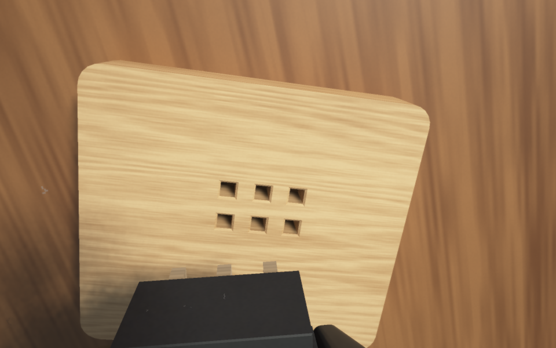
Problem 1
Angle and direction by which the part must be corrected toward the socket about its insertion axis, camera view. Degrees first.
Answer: 10° clockwise
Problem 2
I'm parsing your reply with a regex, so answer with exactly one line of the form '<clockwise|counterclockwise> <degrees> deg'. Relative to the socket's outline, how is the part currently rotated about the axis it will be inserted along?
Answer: counterclockwise 10 deg
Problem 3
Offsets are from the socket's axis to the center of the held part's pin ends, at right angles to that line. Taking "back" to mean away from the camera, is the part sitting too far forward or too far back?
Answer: too far back
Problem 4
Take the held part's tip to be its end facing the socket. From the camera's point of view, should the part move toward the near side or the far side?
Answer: Toward the near side.
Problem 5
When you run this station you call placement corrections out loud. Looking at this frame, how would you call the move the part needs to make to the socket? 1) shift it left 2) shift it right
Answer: 2
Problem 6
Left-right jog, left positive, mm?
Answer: -11.3 mm
